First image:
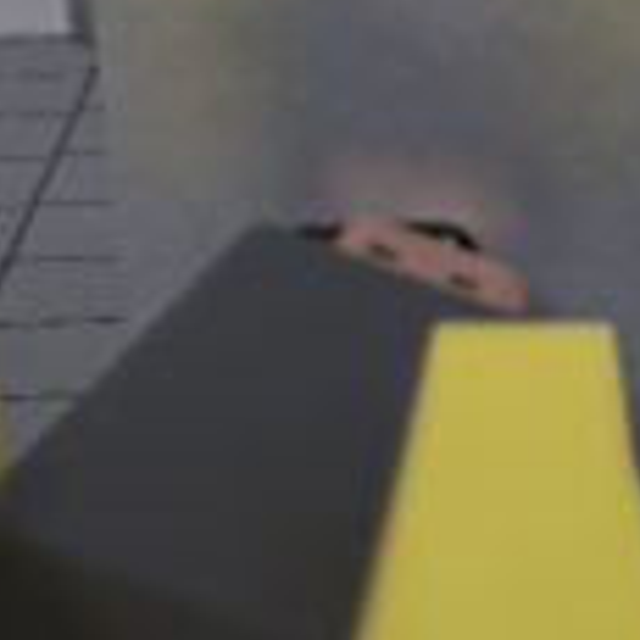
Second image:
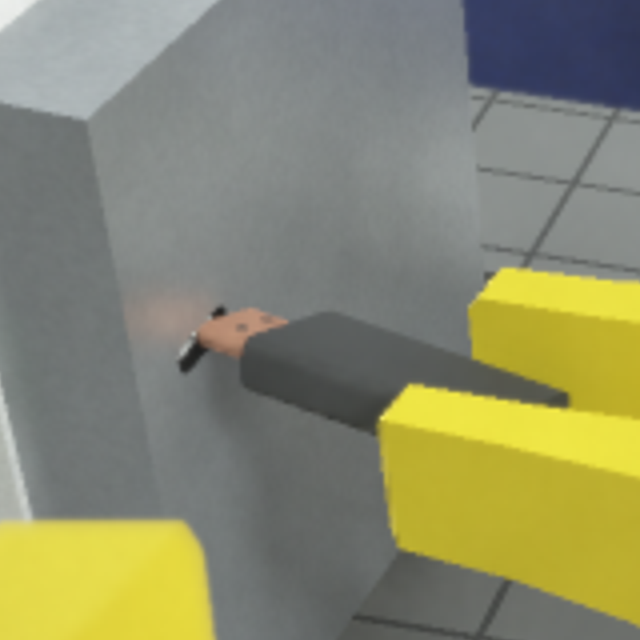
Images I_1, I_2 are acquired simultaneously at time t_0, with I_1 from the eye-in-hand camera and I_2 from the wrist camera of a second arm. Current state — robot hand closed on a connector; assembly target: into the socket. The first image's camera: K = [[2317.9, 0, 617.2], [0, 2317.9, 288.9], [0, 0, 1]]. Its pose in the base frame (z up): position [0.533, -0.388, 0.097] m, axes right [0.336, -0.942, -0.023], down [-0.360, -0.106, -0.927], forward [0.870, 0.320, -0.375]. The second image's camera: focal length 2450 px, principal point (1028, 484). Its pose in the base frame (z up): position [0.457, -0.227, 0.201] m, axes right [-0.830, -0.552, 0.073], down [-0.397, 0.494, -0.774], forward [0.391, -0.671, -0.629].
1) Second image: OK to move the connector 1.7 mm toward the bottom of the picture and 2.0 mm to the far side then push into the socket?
No. That move goes the wrong way. Swing the connector's rear end 6° toward the top of the picture and 9° to the far side, pivoting on its tip. Turn it 19° counterclockwise, as seen from its rear end. Shift the connector 1.7 mm toward the bottom of the picture and 2.0 mm to the near side. Then slide it straight in.

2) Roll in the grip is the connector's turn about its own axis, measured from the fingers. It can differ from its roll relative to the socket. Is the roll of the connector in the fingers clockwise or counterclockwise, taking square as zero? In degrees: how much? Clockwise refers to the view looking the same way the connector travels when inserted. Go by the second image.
18° clockwise
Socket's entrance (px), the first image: (376, 259)
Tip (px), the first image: (435, 265)
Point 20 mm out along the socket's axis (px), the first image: (321, 463)
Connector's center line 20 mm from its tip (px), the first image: (290, 465)
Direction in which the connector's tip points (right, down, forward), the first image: [0.18, -0.36, 0.91]
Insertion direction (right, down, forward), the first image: [0.00, -0.37, 0.93]
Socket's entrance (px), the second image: (203, 339)
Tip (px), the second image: (225, 326)
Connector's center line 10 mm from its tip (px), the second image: (312, 356)
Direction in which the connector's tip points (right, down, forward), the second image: [-0.91, -0.31, 0.29]
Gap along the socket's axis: 0.9 mm
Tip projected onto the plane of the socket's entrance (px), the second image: (217, 324)
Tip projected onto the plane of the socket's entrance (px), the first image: (437, 258)
